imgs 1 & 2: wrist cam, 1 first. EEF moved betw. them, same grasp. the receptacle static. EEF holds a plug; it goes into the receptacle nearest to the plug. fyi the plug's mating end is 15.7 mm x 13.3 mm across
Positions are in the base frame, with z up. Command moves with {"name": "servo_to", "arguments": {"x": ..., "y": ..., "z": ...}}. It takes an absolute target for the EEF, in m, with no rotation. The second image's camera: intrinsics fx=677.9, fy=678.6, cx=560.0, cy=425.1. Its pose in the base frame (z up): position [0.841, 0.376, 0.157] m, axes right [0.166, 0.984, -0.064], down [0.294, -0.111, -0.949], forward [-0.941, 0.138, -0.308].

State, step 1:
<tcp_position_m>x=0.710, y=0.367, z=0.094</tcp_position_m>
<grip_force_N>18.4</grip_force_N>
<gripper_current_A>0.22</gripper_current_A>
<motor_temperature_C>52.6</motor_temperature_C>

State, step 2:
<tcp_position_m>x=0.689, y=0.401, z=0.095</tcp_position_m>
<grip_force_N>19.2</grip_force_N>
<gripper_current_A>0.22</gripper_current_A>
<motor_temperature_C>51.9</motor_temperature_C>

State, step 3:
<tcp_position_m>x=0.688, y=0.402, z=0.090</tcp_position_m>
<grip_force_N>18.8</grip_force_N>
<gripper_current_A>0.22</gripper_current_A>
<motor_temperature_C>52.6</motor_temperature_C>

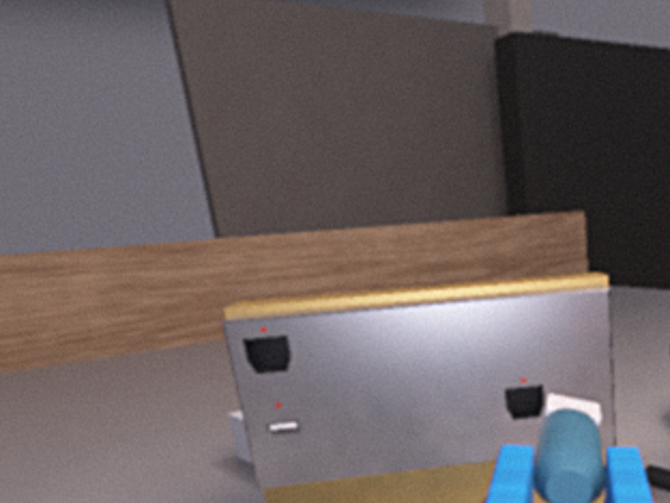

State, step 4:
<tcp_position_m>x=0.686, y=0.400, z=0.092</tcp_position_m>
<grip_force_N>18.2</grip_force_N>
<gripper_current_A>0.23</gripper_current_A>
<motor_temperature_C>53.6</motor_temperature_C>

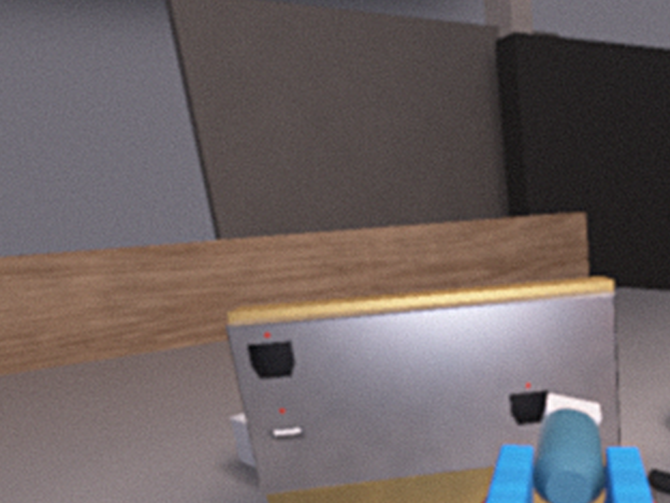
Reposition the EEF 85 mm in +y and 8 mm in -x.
{"name": "servo_to", "arguments": {"x": 0.678, "y": 0.485, "z": 0.092}}

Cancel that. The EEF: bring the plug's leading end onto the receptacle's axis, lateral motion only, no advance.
{"name": "servo_to", "arguments": {"x": 0.686, "y": 0.394, "z": 0.078}}

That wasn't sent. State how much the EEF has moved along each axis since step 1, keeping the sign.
x=-0.024, y=0.033, z=-0.002

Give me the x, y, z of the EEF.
x=0.686, y=0.400, z=0.092
